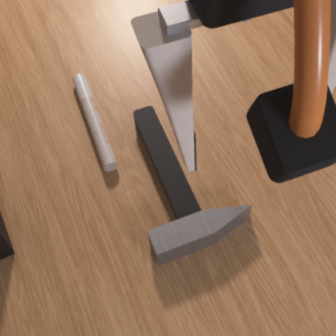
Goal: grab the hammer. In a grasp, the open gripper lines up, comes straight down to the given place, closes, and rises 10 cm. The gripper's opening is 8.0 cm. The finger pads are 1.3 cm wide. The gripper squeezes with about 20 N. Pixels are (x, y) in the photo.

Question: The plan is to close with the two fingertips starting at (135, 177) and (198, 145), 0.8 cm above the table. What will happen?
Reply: It swings in the fingers, since they grip too far from its center of mass.
